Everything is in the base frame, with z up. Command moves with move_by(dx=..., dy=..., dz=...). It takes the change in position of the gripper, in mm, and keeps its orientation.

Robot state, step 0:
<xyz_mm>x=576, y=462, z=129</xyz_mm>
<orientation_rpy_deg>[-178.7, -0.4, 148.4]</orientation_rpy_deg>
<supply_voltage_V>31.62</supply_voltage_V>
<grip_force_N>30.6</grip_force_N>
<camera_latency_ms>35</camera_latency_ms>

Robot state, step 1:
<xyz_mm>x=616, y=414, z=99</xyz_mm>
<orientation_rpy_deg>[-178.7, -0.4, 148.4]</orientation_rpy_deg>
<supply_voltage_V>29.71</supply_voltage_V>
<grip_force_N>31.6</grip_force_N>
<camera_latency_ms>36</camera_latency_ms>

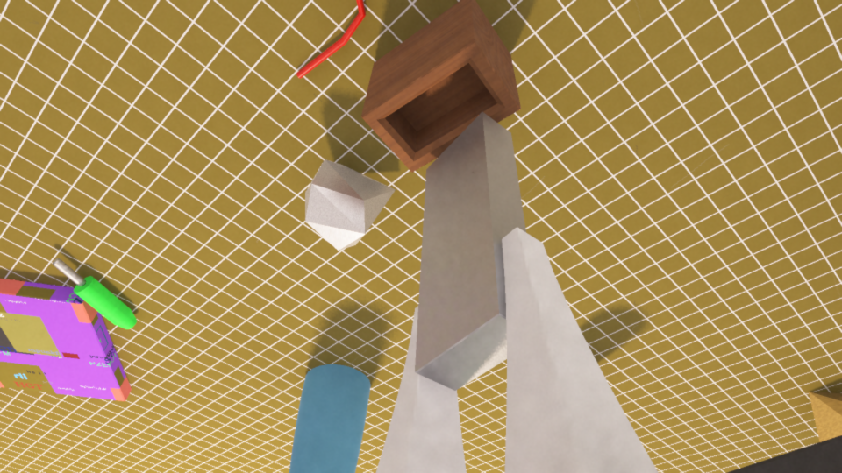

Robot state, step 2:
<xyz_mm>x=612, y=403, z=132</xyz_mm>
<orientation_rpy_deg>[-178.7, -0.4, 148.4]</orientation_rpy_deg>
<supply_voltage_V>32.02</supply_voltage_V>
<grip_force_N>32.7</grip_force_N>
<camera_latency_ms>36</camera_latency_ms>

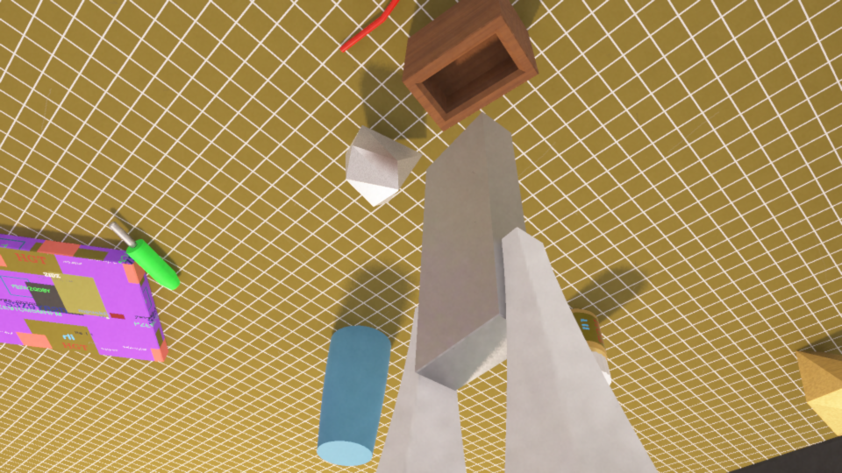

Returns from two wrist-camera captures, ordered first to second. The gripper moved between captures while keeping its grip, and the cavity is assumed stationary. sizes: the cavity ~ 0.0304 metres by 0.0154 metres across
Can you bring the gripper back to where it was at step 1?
move_by(dx=4, dy=11, dz=-33)
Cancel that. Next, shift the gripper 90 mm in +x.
move_by(dx=90, dy=0, dz=0)
